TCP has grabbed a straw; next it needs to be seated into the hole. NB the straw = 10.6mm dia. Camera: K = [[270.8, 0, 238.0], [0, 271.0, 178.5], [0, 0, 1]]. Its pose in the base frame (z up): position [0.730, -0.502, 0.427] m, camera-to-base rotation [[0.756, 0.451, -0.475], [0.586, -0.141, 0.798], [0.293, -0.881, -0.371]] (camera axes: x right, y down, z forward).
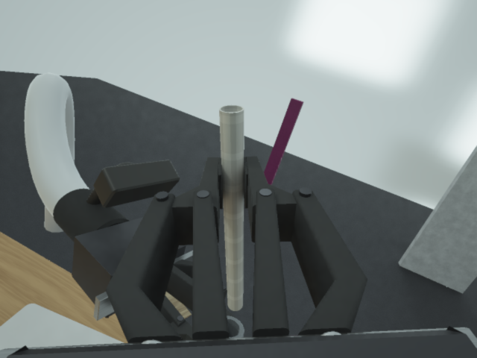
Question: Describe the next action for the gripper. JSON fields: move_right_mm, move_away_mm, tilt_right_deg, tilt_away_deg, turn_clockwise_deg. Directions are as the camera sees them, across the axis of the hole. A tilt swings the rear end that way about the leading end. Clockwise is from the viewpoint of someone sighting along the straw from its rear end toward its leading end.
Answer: {"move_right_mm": -0.4, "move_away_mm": 2.3, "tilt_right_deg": 9, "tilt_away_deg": 17, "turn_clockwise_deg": 0}

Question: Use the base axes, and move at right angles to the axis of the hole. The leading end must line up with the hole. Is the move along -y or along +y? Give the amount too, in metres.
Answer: +y, 0.0019 m

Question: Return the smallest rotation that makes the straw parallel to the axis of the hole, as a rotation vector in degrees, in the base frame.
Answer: [-19, 0, -3]

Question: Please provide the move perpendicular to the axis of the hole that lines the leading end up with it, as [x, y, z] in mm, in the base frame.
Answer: [-1.4, 1.9, -0.2]

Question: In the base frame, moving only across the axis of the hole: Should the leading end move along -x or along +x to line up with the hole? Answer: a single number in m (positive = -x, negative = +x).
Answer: 0.0014

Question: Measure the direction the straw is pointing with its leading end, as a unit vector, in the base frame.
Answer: [0.13, 0.31, -0.94]

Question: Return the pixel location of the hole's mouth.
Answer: [229, 327]

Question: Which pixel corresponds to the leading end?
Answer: [235, 303]

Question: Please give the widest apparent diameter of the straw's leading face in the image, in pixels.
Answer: 15 px

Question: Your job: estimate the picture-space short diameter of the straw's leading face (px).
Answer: 14 px

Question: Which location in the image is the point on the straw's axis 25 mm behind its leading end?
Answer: [234, 280]

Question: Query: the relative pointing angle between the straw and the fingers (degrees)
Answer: 90°

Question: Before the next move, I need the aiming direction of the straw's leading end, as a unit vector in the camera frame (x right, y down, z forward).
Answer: [0.01, 0.85, 0.53]

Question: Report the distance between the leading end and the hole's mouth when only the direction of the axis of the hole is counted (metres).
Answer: 0.0238 m

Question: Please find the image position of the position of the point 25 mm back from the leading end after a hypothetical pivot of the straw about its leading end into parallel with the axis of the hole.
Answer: [242, 273]

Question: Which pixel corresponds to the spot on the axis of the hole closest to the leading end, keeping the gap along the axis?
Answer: [235, 301]

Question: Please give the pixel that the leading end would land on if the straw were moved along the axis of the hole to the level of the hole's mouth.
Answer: [229, 330]
